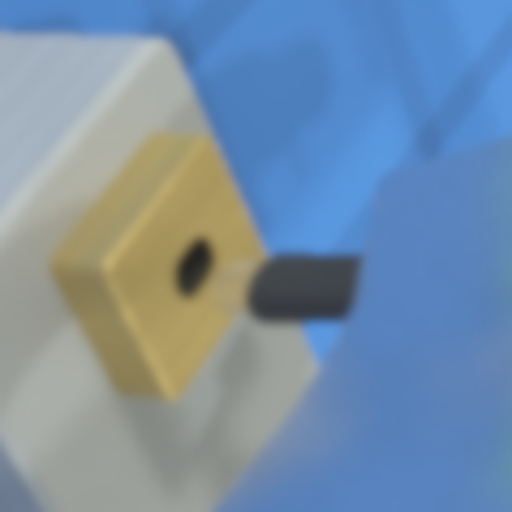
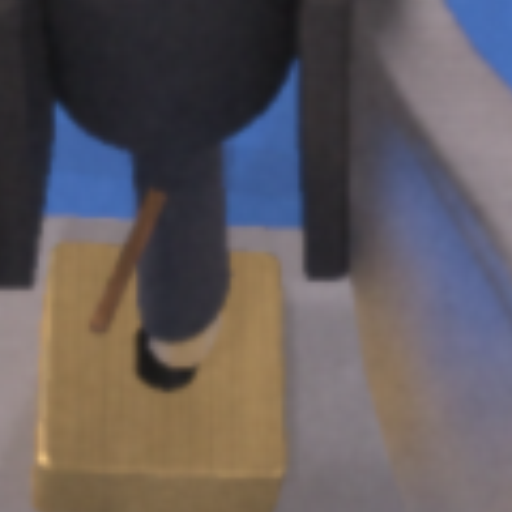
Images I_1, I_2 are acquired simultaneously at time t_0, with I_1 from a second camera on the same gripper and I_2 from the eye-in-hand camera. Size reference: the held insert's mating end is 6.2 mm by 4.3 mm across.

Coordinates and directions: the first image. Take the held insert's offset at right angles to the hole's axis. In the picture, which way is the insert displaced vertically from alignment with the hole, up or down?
Down

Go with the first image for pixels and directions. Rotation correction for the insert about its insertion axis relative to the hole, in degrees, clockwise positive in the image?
-19.2

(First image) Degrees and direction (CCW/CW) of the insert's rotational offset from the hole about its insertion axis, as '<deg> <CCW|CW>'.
19.2 CW

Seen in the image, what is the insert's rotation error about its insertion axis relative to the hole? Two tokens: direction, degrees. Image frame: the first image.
clockwise 19.2

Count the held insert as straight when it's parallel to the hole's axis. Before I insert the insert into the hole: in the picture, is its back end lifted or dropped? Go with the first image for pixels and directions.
Lifted

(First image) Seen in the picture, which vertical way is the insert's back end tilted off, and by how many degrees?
Up, 3.5°

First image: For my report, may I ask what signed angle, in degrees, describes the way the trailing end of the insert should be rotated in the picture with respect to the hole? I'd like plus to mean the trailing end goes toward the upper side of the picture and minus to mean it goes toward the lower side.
-3.5°

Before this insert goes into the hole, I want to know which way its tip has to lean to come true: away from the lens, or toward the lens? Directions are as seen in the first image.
Toward the lens

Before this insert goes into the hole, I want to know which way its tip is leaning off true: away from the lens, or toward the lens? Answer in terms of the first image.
Away from the lens
